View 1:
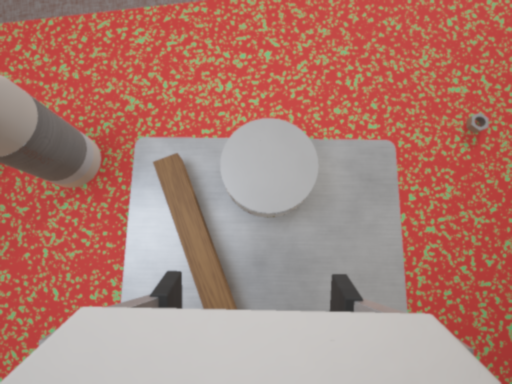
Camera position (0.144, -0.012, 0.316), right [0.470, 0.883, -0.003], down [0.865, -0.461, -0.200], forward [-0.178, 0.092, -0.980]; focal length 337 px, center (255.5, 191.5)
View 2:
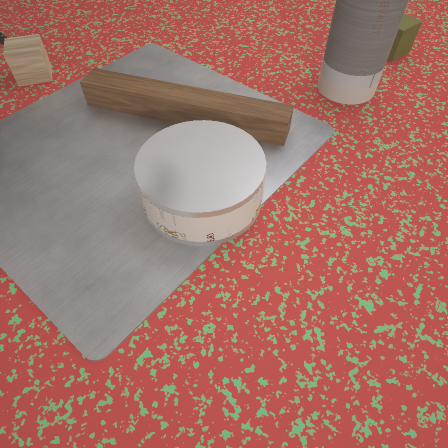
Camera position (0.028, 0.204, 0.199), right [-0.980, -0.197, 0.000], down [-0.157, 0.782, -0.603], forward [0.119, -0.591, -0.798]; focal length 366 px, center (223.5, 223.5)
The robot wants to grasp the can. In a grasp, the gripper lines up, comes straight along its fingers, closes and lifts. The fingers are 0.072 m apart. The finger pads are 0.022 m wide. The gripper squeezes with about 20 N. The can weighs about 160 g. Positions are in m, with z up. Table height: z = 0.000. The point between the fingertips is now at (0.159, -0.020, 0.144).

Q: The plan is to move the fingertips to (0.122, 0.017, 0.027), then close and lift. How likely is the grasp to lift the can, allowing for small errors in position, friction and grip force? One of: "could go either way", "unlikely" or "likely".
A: unlikely

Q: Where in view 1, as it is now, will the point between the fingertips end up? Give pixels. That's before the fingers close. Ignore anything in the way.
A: (274, 221)
